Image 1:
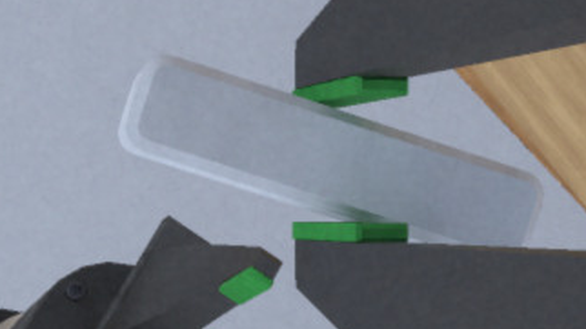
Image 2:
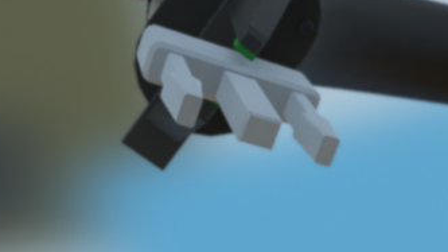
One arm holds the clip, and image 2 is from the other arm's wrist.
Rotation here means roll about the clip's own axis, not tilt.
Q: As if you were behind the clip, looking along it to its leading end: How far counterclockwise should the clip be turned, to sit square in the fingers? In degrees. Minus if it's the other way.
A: 18
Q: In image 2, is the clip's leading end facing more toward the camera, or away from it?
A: Toward
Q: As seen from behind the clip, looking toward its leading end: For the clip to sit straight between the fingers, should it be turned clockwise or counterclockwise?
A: Counterclockwise
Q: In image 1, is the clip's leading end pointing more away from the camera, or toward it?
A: Away
